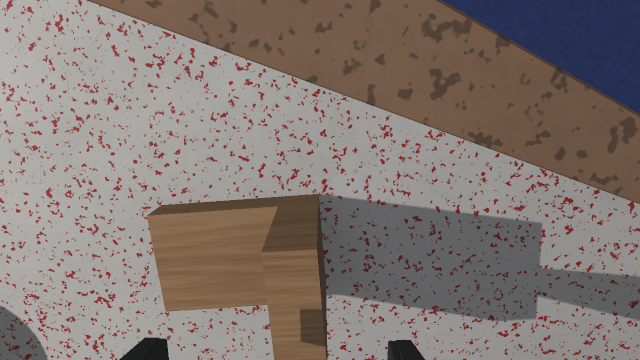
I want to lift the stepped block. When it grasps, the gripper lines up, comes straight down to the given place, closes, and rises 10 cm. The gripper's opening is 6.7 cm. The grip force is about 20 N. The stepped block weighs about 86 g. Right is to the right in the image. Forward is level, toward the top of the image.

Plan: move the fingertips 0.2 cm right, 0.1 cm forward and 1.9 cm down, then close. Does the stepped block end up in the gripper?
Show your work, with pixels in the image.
Open fingertips: [194, 317] and [383, 319]
Their height above the table: 8.0 cm
Way in: clear.
Between the pads: nothing. They close 0.8 cm short of it.
Answer: No

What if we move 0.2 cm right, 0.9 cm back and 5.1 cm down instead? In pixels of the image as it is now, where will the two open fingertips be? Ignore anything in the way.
[221, 294] and [372, 295]

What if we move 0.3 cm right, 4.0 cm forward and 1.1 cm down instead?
[180, 223] and [396, 224]
